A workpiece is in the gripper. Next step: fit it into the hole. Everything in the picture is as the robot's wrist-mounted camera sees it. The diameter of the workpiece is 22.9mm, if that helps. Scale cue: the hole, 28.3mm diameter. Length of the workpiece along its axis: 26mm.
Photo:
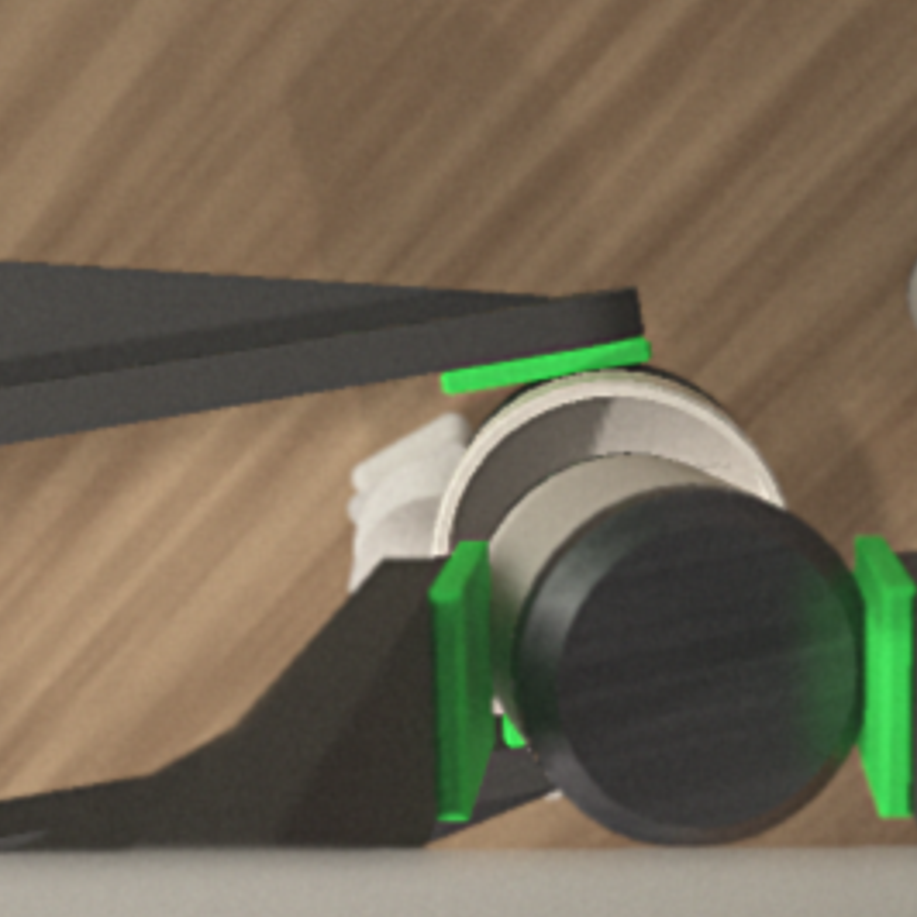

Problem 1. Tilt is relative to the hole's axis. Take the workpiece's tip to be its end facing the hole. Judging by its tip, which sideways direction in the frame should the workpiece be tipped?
Right

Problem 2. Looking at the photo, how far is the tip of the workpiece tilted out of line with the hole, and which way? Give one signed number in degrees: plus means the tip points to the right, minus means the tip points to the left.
-10.9°

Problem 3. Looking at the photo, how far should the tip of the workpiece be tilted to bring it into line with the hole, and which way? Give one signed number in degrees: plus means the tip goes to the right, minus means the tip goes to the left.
10.9°

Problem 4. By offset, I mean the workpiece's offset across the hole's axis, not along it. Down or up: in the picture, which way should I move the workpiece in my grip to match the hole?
down

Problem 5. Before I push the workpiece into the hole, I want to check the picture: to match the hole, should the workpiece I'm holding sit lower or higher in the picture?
lower

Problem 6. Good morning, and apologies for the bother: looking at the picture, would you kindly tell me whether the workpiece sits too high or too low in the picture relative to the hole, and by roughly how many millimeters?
Too high, by 0.7 mm
